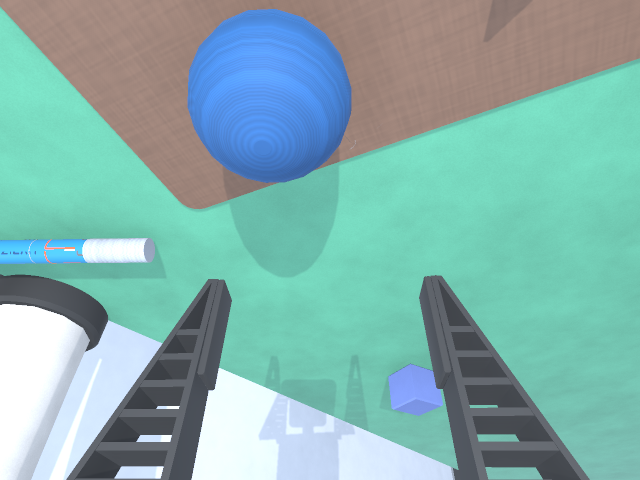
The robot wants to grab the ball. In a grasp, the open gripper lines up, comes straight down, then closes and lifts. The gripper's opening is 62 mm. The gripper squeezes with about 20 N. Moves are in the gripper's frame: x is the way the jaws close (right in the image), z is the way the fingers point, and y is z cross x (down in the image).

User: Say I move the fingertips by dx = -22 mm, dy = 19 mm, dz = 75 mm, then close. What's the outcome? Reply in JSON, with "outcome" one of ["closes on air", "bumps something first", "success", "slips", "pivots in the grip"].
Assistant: {"outcome": "closes on air"}
